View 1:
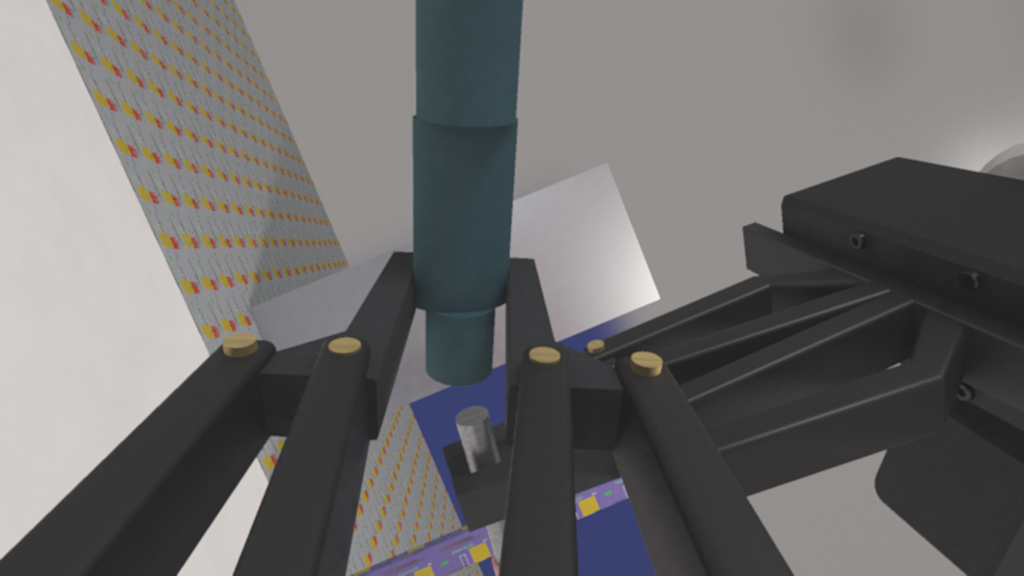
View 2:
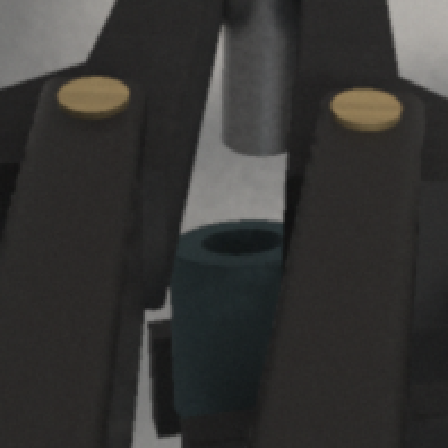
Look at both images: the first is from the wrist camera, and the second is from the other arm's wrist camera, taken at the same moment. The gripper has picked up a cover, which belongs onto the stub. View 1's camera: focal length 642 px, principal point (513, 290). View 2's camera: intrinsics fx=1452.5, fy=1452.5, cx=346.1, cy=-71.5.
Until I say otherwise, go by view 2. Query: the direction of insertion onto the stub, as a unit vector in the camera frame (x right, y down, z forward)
[0.05, -0.94, -0.35]
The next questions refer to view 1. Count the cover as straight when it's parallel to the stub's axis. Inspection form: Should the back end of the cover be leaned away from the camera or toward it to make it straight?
The back end should be leaned 4° away from the camera.
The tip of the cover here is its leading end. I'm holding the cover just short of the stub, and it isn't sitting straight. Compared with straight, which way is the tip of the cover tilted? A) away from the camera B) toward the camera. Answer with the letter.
A
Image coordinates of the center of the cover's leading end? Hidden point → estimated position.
(459, 368)
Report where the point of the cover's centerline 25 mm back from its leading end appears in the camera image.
(462, 262)
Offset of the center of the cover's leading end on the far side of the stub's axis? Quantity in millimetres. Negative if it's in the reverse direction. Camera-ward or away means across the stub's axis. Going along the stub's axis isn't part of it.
1.5
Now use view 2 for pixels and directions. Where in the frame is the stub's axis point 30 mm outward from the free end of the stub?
(253, 396)
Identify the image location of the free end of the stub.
(260, 137)
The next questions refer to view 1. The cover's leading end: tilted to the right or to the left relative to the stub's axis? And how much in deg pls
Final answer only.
15° left
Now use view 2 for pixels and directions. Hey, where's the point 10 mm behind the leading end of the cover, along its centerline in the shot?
(246, 339)
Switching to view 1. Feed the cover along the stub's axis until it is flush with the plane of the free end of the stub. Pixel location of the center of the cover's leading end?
(471, 412)
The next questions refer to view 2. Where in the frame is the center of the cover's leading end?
(242, 241)
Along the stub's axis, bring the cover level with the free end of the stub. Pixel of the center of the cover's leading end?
(244, 137)
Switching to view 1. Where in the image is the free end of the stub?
(471, 415)
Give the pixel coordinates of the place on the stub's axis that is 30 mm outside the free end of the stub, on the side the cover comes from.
(438, 295)
